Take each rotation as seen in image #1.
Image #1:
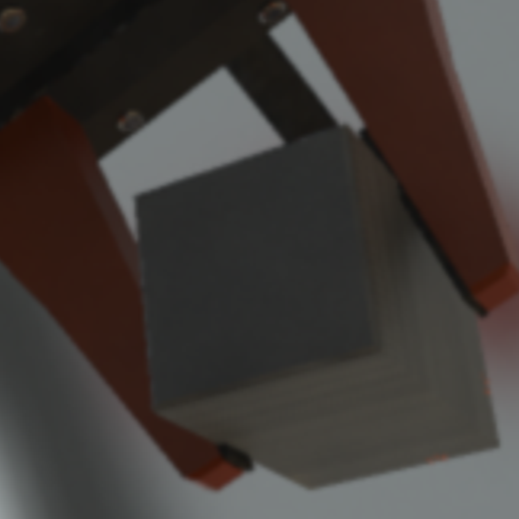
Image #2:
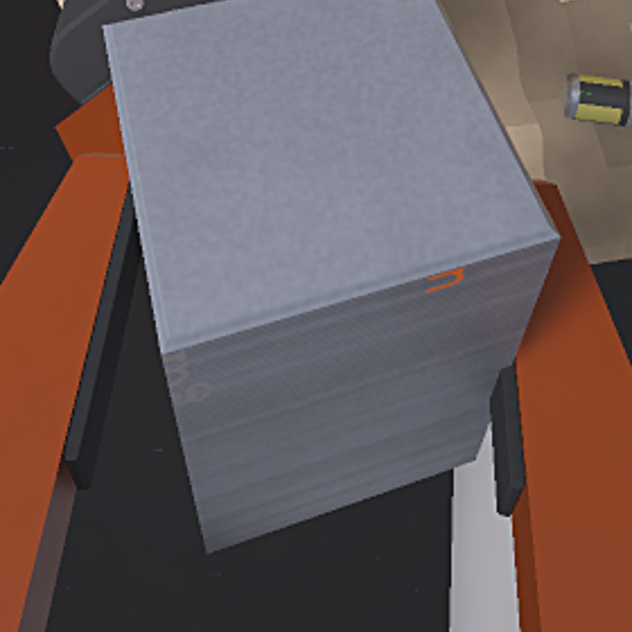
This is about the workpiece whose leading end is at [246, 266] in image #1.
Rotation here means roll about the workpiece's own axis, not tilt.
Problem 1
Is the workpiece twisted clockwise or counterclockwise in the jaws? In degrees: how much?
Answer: Clockwise, 20 degrees
